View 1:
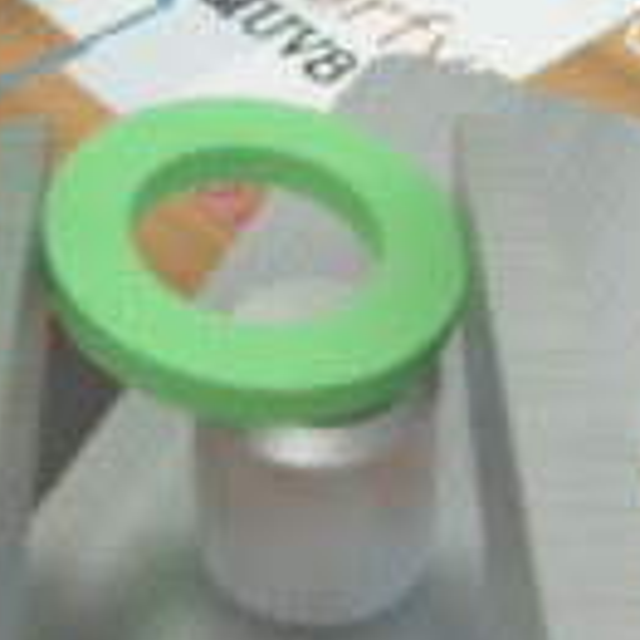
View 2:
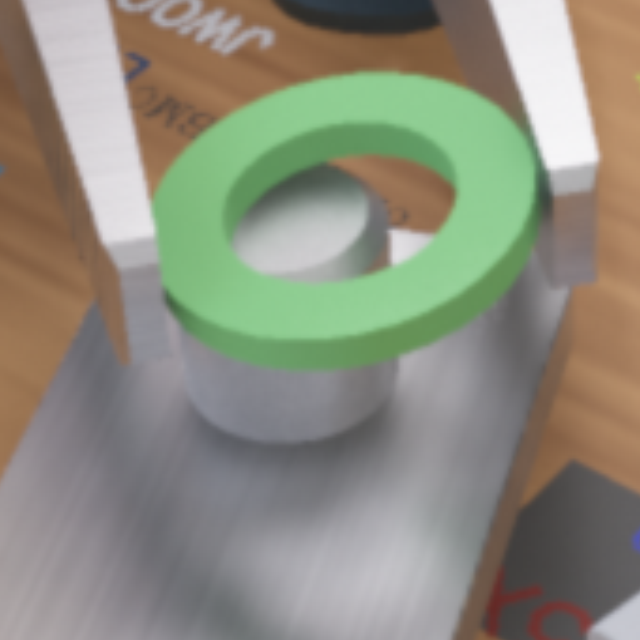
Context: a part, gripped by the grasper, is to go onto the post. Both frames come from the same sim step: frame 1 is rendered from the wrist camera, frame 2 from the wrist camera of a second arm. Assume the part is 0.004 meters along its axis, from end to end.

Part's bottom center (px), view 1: (249, 267)
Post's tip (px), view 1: (316, 350)
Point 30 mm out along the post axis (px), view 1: (319, 57)
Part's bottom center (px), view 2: (348, 233)
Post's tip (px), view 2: (277, 213)
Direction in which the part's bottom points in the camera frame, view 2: [0.14, 0.77, 0.62]
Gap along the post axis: 0.0024 m
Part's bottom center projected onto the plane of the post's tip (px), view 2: (349, 252)
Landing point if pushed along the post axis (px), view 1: (250, 288)
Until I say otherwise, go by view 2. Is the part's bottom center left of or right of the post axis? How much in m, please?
0.0065 m right
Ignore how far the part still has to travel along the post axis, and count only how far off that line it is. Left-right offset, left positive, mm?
-6.5 mm
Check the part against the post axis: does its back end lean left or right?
Left
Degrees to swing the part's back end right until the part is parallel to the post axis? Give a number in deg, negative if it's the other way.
7
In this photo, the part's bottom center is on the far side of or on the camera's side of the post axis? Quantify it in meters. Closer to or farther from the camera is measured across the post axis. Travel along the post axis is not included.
0.0068 m to the camera's side
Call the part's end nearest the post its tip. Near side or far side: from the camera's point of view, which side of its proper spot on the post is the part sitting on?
Near side
